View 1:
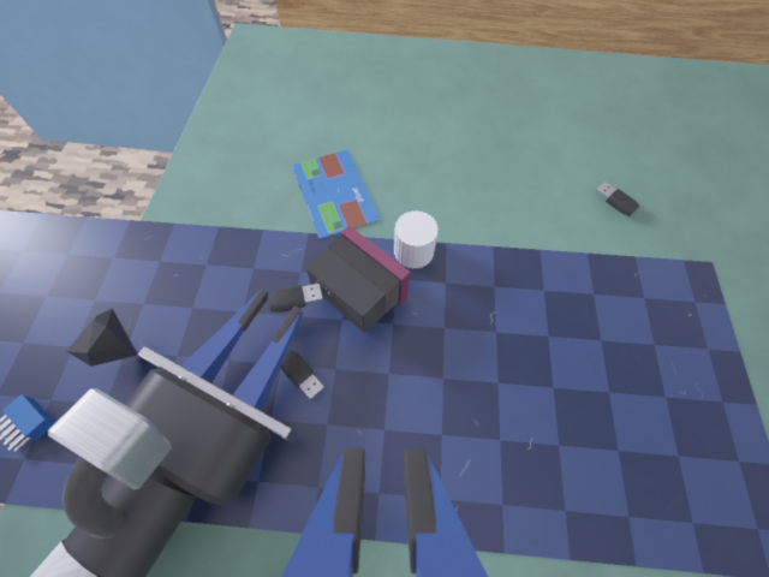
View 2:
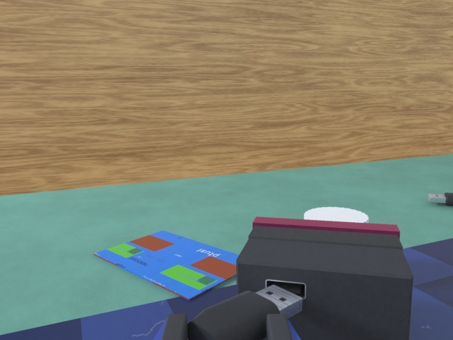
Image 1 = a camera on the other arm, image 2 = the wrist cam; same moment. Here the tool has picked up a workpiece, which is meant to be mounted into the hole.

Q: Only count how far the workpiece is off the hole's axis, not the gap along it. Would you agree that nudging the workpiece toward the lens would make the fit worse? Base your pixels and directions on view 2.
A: No

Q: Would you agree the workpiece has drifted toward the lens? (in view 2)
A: No

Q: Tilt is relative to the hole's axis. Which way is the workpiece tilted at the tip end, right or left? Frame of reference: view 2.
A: Right

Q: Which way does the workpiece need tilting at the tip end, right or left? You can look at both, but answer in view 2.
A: Left

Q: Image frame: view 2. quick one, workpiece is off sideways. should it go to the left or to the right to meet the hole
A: to the left
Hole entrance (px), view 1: [323, 287]
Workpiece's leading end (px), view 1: [321, 292]
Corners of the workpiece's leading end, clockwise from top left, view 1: [319, 283], [322, 298], [323, 301], [319, 286]
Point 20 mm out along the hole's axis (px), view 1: [302, 306]
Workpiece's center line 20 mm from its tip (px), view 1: [292, 298]
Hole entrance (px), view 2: [285, 289]
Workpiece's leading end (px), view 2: [287, 297]
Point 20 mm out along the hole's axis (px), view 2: [277, 323]
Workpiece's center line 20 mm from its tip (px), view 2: [242, 319]
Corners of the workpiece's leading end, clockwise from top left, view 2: [273, 284], [303, 297], [302, 311], [273, 296]
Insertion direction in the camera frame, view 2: [0.26, -0.18, 0.95]
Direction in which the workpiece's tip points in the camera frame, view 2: [0.74, -0.10, 0.66]
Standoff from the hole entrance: 3.3 mm
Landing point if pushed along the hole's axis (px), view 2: [288, 292]
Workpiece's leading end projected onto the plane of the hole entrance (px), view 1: [324, 288]

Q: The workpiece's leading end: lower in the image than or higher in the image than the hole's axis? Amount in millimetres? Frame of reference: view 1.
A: 1.3 mm lower
